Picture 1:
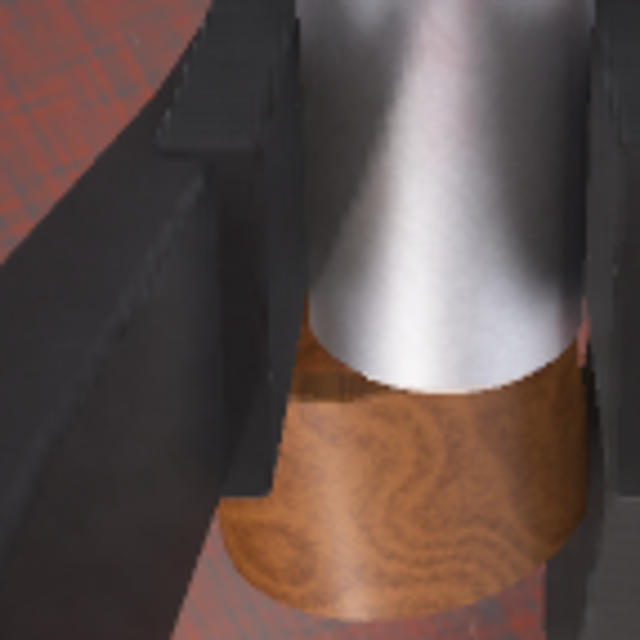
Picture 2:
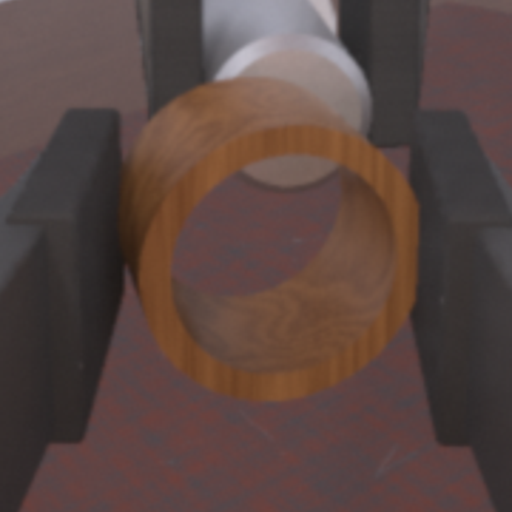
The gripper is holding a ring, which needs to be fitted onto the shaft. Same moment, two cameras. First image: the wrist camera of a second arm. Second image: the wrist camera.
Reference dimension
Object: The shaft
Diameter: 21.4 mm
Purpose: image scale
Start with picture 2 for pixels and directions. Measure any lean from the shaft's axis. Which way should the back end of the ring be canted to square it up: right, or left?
It should be canted left.

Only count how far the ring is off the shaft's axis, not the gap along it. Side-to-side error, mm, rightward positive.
-9 mm

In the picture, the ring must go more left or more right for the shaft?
More right

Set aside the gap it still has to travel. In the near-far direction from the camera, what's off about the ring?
It's too far from the camera.

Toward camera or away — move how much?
7 mm toward the camera.
